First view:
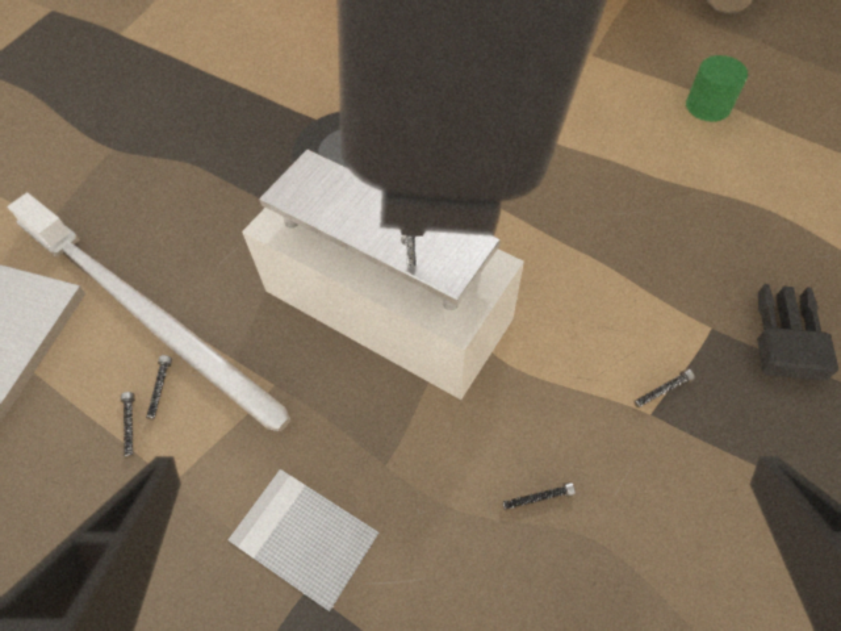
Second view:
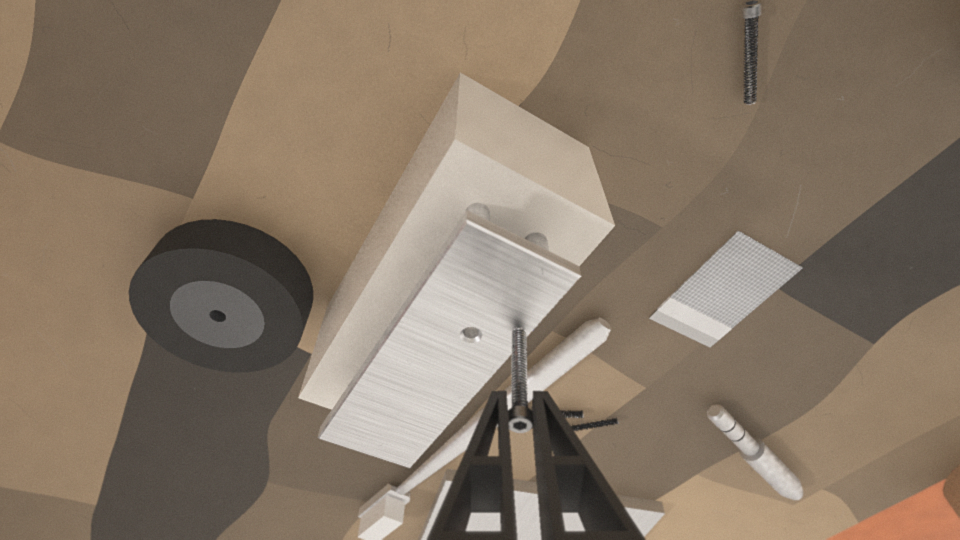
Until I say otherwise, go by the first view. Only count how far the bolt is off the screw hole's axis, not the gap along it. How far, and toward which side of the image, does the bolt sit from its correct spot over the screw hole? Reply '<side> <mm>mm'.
right 1mm
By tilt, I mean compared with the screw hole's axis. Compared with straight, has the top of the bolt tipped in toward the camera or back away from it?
It has tipped 3 degrees back away from the camera.
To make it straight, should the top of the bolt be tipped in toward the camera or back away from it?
It should be tipped 3 degrees in toward the camera.
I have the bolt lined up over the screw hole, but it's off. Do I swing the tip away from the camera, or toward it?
Away from the camera.
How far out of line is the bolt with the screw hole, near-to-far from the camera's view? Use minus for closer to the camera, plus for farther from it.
-10 mm
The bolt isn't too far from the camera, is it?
No, it isn't.
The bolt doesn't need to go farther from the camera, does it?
Yes, it does.
